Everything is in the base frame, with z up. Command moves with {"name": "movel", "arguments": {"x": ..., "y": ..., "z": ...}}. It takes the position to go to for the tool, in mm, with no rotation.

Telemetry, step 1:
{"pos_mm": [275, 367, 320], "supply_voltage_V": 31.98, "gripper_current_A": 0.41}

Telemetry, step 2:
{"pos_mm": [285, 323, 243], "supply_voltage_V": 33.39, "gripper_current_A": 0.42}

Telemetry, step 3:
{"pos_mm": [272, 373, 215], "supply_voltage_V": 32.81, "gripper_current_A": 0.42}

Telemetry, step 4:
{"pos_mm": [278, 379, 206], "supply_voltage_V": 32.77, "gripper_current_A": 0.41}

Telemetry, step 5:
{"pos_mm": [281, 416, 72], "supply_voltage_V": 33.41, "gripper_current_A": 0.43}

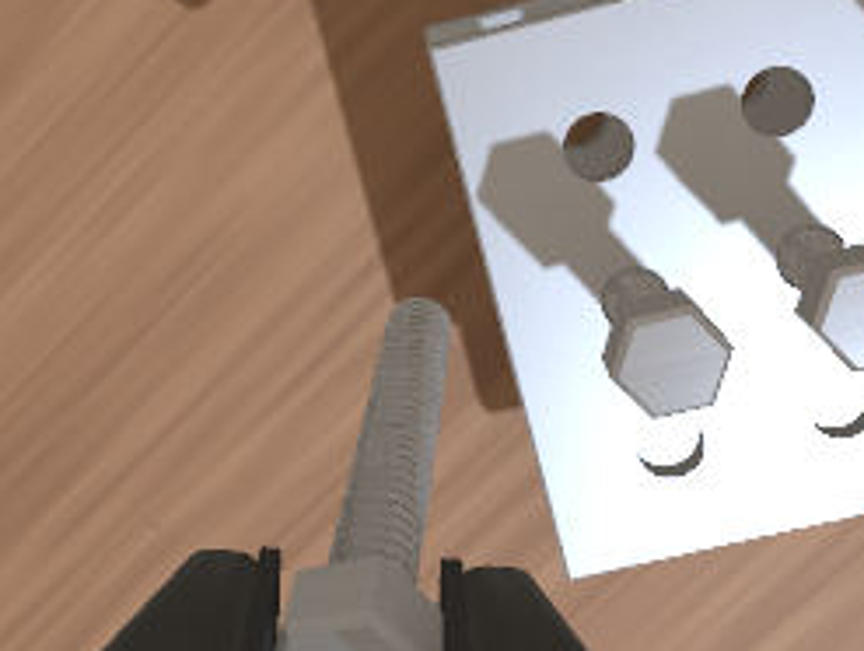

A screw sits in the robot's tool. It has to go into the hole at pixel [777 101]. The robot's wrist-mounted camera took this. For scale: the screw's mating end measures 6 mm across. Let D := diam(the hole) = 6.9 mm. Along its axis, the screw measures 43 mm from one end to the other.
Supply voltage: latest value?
33.41 V
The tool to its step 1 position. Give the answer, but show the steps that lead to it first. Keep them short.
Now at [281, 416, 72]
Move by [-6, -49, 248]
x: 281 - 6 = 275
y: 416 - 49 = 367
z: 72 + 248 = 320
Answer: {"name": "movel", "arguments": {"x": 275, "y": 367, "z": 320}}
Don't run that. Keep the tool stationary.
{"name": "movel", "arguments": {"x": 281, "y": 416, "z": 72}}
